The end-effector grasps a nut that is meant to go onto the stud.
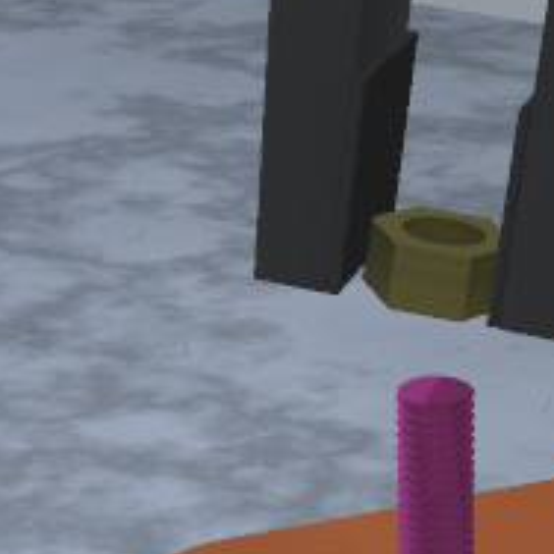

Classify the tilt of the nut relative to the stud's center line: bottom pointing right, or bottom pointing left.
left
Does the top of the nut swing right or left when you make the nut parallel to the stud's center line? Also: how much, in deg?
left, 8.0 degrees
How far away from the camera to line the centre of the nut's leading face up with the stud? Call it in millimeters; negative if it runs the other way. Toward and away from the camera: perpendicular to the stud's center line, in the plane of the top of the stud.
-0.1
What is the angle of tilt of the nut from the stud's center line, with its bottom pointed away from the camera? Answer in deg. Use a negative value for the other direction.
1.5
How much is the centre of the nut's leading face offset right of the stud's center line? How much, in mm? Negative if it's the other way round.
0.0
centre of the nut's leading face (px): (435, 295)
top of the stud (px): (435, 388)
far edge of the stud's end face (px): (435, 375)
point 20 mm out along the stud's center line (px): (434, 196)
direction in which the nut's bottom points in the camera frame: [-0.16, 0.92, 0.35]
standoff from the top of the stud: 9.8 mm
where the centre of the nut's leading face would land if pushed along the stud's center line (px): (435, 388)
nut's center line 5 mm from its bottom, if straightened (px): (434, 247)
